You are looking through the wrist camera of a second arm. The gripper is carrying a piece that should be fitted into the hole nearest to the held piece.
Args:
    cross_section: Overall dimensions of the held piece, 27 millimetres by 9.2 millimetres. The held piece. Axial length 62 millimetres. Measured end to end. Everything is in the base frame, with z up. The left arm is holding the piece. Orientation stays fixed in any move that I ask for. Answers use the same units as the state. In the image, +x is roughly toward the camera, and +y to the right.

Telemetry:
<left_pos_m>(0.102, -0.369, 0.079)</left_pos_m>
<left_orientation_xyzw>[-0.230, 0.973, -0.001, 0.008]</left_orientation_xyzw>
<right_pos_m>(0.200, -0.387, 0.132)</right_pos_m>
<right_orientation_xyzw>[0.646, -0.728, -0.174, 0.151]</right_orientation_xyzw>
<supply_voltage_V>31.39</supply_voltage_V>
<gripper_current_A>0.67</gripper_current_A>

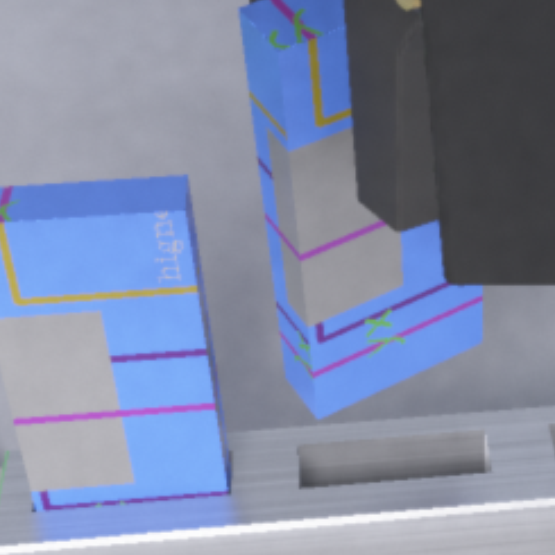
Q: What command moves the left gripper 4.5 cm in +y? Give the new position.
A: (0.102, -0.324, 0.079)

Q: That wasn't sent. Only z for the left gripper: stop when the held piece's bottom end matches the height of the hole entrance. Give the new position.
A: (0.102, -0.369, 0.063)
